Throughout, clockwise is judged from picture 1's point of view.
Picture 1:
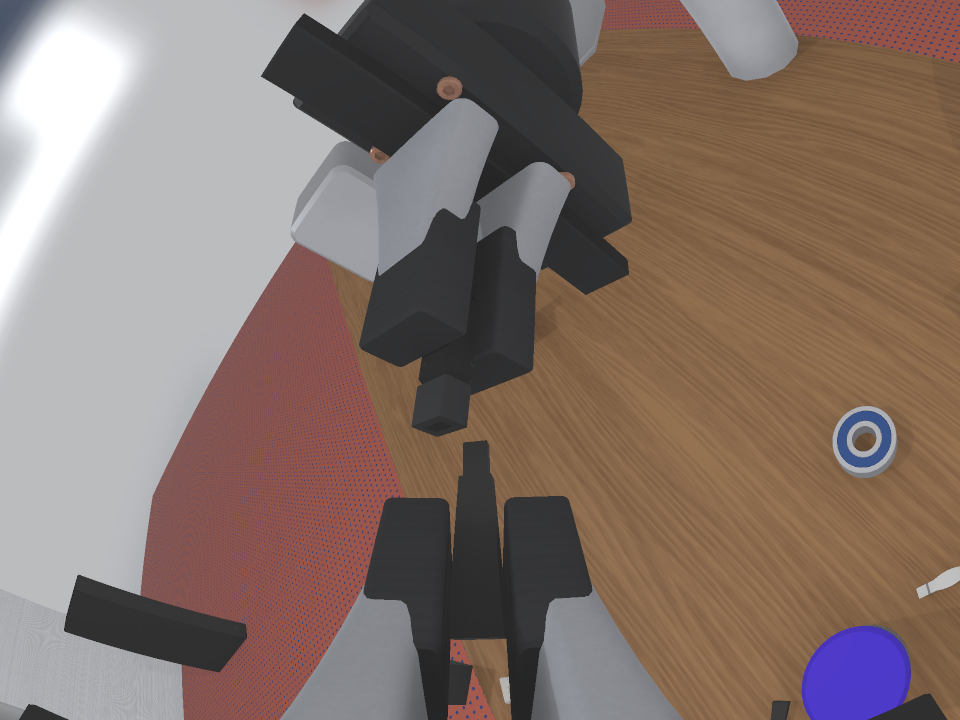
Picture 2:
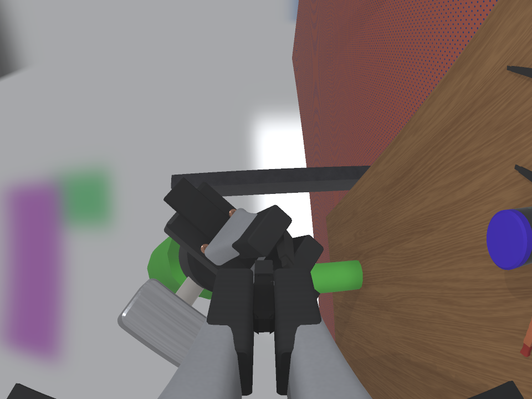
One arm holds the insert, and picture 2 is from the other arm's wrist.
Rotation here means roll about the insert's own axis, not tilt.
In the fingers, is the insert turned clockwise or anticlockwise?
Anticlockwise
